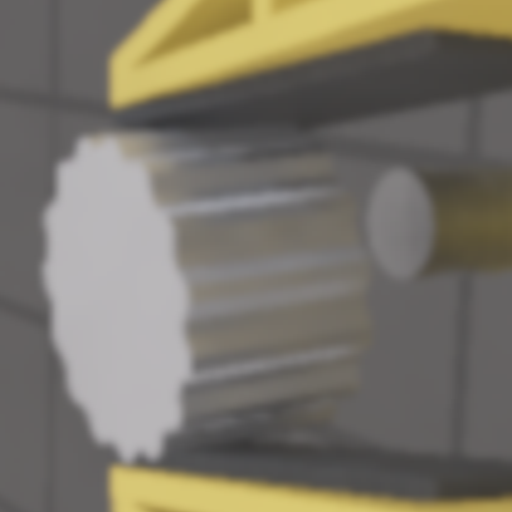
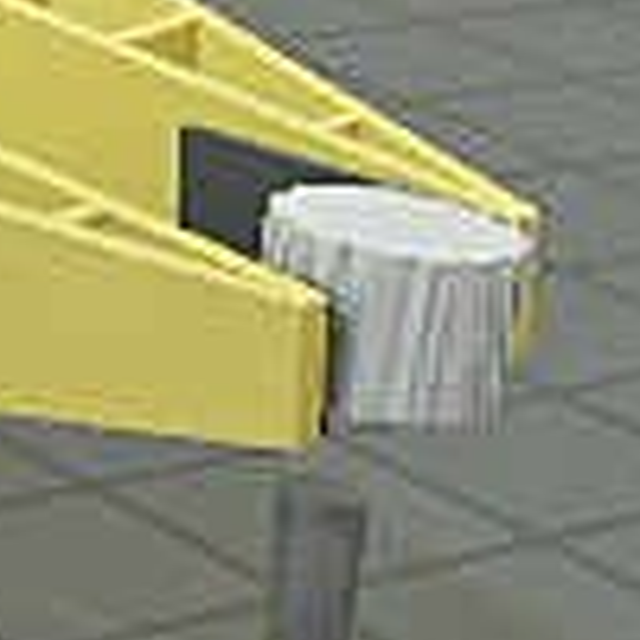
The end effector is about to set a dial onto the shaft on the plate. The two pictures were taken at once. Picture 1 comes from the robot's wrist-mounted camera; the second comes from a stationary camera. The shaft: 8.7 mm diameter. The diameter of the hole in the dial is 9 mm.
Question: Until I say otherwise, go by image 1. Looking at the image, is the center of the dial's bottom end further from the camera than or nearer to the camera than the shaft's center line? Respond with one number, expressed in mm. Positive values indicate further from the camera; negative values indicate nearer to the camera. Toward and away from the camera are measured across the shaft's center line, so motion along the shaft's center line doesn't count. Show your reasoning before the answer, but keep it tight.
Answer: Image 1: leading end at [286, 274], shaft at [400, 224]
Image 2: leading end at [370, 381], shaft at [323, 488]
Let g be the gap along the axis, d the offset away from image 1's camera, and s the offset downward in image 1
s ≈ 3.4 mm
In image 1 it looks 9.0 mm out along the axis: 0.81 g + 0.59 d - 0.01 s = 9.0
In image 2 it looks 10.2 mm out along the axis: 0.94 g - 0.21 d + 0.28 s = 10.2
Solving: g = 10.1 mm, d = 1.4 mm
=> 1.4

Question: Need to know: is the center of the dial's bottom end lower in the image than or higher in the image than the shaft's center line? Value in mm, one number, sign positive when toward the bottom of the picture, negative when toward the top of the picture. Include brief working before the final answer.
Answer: Leading end at [286, 274], shaft at [400, 224]
Gap along the axis ≈ 10.1 mm
Pushed straight on, it lands at [392, 267]
Its miss has a component of 43.2 px toward the bottom of the picture
Scale that way ≈ 12.59 px/mm
Offset = 43.2 / 12.59 = 3.4 mm
=> 3.4

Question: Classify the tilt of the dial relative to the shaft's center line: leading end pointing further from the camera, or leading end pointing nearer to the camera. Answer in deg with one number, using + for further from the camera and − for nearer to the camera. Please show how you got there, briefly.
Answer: If it were straight, the dial would be seen about 58° from end-on
It's seen about 59° from end-on
Its back end leans 59 - 58 = 1° further from the camera, so its leading end points nearer to the camera
=> -1

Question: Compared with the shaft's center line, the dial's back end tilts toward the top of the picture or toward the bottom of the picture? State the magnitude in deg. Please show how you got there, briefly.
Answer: Leading end at [286, 274]
10 mm back along its center line: [172, 291]
If it were straight, that would be at [173, 281]
The difference has a component of 9.8 px toward the bottom of the picture
At about 13.52 px/mm, that's 9.8 / 13.52 = 0.7 mm
Its back end leans asin(0.7 / 10) = 4° that way, so its leading end points toward the top of the picture
=> Down, 4 deg
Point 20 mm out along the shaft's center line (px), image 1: [181, 234]
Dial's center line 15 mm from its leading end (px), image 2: [399, 223]
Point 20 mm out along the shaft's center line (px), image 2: [346, 281]
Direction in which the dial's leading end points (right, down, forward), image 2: [-0.14, 0.90, 0.41]
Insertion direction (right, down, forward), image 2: [-0.07, 0.89, 0.45]
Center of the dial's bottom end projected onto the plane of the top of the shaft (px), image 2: [358, 485]

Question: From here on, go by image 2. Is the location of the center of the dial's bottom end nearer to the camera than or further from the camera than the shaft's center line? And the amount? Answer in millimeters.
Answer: Further, 1.9 mm
